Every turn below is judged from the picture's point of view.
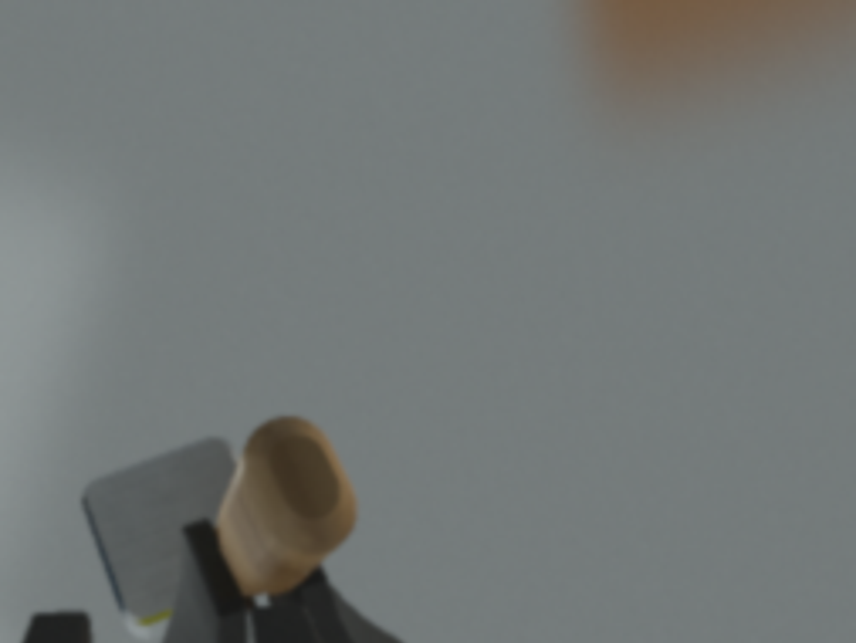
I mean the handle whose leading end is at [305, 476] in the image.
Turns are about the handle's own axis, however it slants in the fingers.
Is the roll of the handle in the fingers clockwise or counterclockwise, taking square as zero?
counterclockwise
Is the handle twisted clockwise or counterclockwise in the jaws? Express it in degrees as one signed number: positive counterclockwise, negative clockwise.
5
